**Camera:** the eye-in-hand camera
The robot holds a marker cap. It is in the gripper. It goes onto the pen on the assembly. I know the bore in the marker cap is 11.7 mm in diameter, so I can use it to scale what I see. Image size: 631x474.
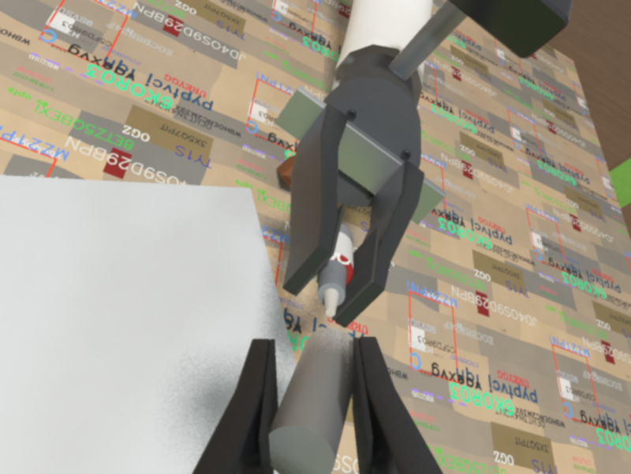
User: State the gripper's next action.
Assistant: Tilt the marker cap's tail end 10° right, pivoting on its leading end. Shift the marker cap 1.2 mm left and 1.3 mm to the far side. Then slide it straight on.
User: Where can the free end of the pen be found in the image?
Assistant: (330, 312)
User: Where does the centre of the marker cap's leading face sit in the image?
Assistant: (332, 351)
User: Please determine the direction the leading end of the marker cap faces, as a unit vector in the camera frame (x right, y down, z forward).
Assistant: [0.22, -0.39, 0.89]
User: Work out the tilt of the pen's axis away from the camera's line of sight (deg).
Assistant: 31°
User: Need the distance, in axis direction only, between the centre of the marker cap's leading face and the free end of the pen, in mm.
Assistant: 22.4 mm
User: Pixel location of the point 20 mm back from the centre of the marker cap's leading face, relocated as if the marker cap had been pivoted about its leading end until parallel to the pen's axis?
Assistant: (331, 400)
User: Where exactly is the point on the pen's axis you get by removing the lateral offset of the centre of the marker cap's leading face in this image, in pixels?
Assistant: (328, 355)
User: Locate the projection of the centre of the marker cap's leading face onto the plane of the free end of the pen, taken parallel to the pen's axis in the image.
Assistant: (334, 309)
